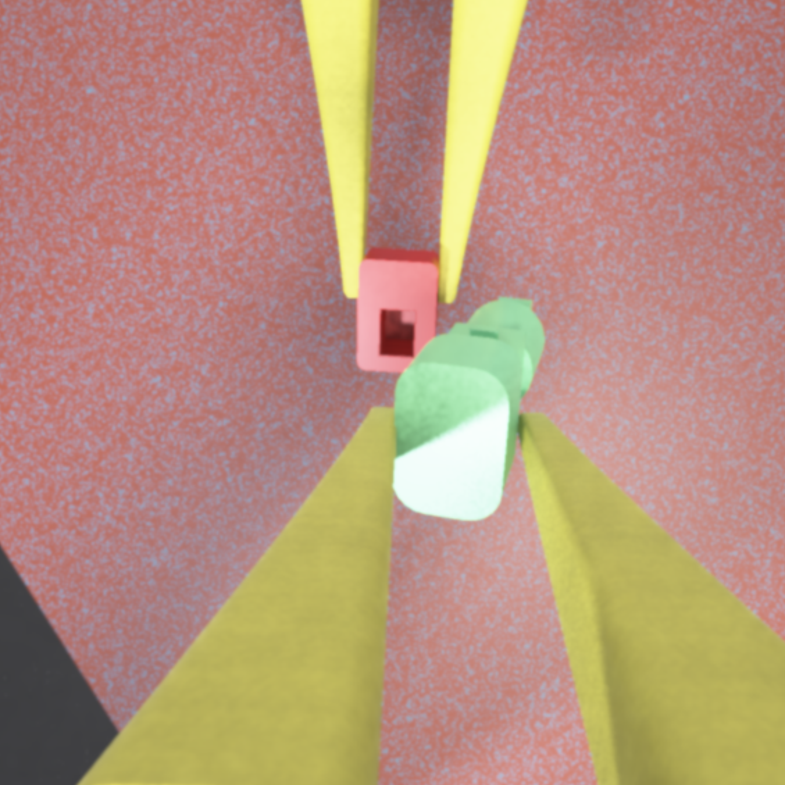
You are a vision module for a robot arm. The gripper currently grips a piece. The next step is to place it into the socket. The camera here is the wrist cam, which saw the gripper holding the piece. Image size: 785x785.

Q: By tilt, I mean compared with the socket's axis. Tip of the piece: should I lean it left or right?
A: Left.

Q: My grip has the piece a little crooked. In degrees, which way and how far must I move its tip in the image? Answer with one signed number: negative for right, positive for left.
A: 11°

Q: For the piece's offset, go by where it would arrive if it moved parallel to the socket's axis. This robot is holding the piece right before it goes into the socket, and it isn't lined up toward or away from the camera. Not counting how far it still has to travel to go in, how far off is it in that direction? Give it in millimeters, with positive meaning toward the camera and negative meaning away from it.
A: +10.4 mm

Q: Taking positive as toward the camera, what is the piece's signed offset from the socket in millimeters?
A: +10.4 mm

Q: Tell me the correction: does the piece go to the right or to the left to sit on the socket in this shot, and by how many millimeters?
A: To the left, 30.9 millimeters

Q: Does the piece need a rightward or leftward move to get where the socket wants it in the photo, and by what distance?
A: Leftward, 30.9 mm

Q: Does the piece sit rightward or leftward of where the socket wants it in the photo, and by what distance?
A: Rightward, 30.9 mm
